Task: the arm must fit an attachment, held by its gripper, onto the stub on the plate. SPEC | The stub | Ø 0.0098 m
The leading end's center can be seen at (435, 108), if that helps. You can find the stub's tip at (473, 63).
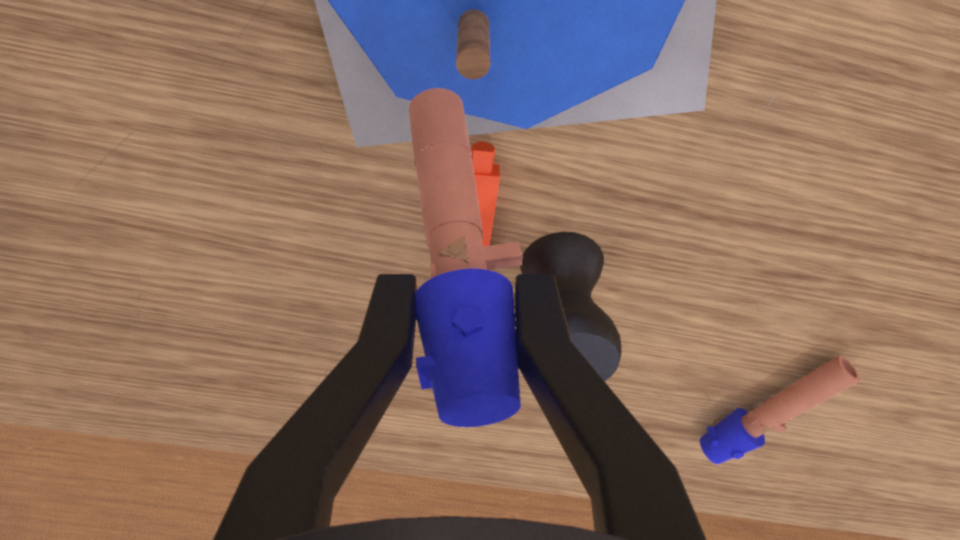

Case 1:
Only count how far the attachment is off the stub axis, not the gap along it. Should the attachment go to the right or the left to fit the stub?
It should go to the right.
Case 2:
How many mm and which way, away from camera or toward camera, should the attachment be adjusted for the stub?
7.1 mm toward the camera.
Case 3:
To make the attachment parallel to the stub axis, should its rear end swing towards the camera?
yes
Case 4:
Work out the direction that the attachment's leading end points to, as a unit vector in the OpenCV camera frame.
[-0.14, -0.83, 0.55]
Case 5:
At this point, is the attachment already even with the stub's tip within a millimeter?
no
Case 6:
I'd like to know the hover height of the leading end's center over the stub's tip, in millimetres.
13.9 mm
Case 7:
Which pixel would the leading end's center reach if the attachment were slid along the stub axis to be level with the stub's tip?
(438, 84)
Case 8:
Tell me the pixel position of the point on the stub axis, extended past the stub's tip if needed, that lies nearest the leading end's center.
(472, 87)
